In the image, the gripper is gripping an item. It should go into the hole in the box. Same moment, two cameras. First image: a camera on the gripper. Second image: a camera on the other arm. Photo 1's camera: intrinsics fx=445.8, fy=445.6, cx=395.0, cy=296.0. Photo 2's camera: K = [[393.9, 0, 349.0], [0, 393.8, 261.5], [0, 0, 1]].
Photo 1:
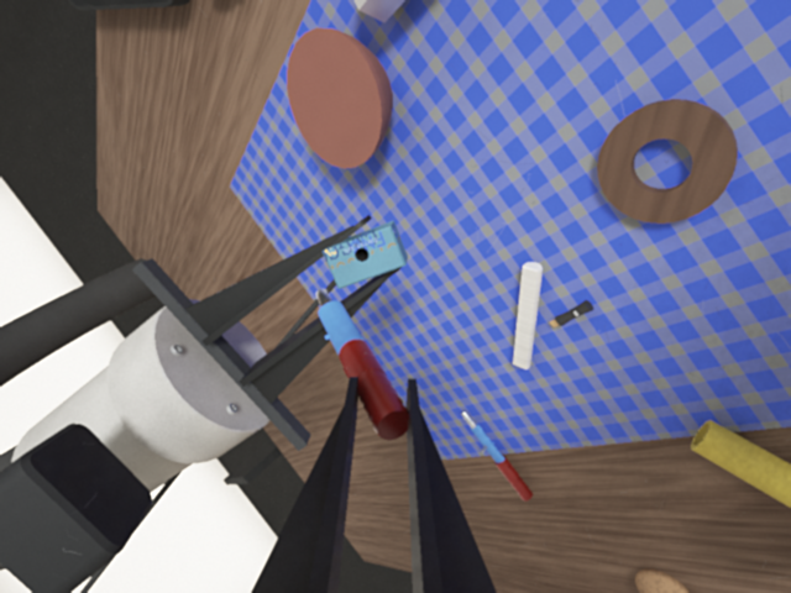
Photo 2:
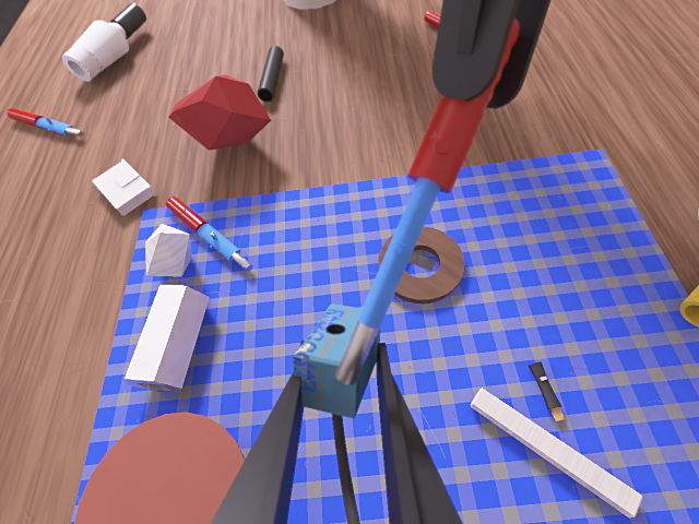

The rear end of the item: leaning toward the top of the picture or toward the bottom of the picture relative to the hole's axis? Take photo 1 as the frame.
down
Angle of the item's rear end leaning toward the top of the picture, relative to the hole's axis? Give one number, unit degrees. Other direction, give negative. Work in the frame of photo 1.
-7.2
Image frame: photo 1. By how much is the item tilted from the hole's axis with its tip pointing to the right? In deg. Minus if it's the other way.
-25.4
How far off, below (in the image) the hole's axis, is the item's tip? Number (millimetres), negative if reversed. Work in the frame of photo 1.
16.0
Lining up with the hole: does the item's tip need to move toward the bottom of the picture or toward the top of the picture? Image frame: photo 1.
up
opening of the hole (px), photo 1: (361, 254)
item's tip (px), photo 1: (321, 293)
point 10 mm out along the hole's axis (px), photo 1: (357, 260)
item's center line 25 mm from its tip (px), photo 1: (337, 321)
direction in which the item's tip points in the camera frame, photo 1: [-0.36, -0.40, 0.84]
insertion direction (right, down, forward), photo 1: [0.08, -0.30, 0.95]
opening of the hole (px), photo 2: (335, 329)
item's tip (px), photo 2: (344, 379)
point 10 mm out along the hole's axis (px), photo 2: (336, 297)
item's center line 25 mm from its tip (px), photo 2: (388, 276)
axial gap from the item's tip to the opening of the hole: 1.1 mm
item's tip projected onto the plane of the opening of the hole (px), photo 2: (344, 383)
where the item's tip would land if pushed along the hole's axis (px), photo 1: (322, 293)
